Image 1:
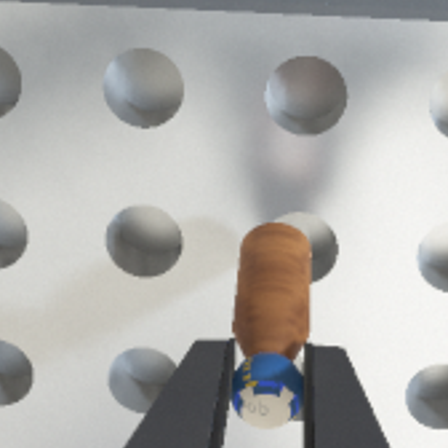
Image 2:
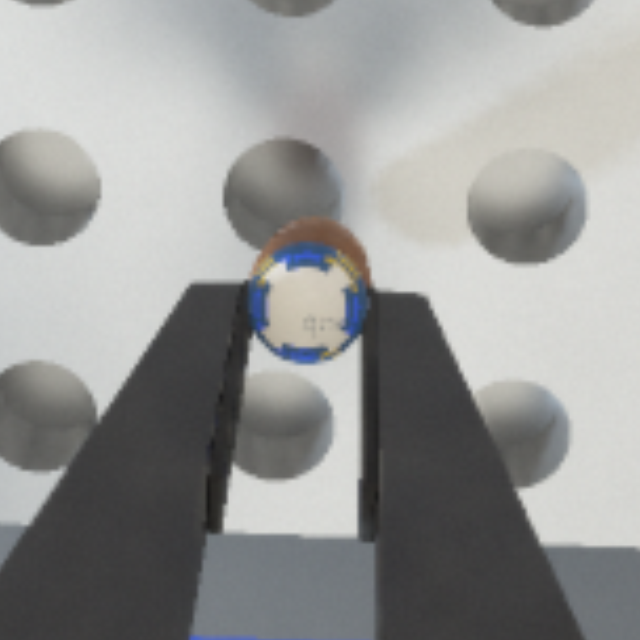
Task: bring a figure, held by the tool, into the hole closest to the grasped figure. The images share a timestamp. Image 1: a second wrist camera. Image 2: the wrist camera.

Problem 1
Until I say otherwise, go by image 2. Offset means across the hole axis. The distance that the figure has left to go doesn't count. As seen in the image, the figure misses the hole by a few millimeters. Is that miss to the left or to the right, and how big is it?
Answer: To the right, 4.3 mm

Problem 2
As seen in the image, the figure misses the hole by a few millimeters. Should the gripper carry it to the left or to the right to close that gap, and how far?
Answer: To the left, 4.3 mm

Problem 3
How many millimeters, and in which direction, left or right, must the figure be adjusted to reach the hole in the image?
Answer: 4.3 mm, left

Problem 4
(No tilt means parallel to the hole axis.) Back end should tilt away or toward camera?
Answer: away

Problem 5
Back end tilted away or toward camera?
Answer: toward

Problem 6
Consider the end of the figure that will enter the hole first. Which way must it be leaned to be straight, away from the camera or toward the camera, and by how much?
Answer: Toward the camera, 15°

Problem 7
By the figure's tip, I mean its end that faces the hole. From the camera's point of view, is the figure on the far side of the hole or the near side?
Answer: The far side

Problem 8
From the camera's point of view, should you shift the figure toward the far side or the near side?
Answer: The near side
